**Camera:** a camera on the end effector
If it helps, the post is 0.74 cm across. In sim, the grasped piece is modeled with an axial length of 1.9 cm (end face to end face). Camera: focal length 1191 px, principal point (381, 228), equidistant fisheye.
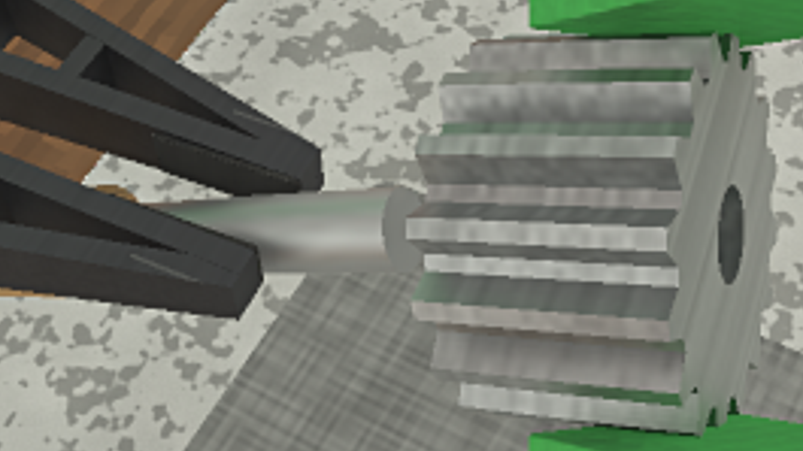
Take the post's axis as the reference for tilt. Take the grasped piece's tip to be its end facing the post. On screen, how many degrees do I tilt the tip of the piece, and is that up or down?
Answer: 4°, down

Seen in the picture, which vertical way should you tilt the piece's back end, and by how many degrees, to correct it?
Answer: Up, 4°
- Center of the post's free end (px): (404, 229)
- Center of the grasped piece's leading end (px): (503, 225)
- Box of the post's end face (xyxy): [382, 186, 426, 272]
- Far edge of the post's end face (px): (426, 228)
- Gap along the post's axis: 9.4 mm
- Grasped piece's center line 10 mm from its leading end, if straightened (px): (617, 220)
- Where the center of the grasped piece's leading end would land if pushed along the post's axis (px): (404, 229)
